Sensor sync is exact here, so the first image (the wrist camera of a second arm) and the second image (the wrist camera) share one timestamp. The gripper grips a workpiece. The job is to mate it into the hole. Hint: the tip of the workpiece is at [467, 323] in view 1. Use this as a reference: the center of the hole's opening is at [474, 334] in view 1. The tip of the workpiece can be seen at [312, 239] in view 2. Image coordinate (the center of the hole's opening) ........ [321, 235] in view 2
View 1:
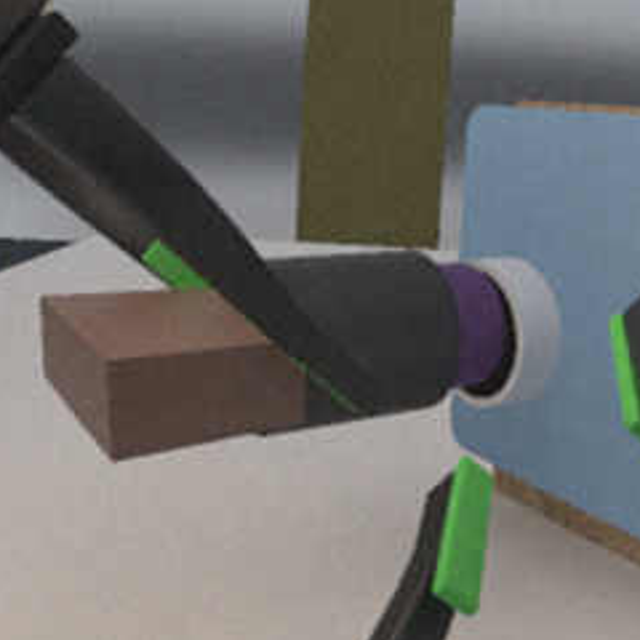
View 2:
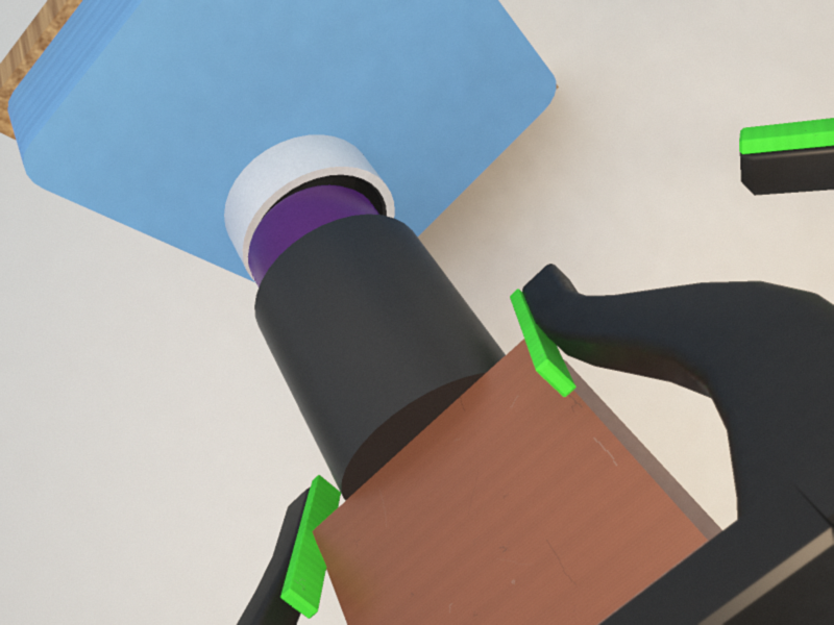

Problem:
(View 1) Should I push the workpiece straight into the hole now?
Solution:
No. Shift the workpiece 3 mm toward the bottom of the picture and 1 mm nearer to the camera. Then slide it straight in.
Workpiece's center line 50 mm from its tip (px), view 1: [292, 344]
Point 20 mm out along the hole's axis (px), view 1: [409, 342]
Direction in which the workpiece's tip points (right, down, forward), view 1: [0.74, -0.07, 0.67]
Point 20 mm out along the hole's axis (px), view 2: [357, 292]
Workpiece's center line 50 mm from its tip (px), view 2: [413, 402]
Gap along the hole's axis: 1 mm
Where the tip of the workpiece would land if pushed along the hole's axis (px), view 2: [310, 235]
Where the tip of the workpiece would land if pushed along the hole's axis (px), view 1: [471, 322]
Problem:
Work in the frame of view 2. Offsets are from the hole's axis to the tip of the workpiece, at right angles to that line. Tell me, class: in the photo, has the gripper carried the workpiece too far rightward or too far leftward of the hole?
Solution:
It has carried it too far leftward.
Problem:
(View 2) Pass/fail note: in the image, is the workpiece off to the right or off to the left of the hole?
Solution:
Off to the left
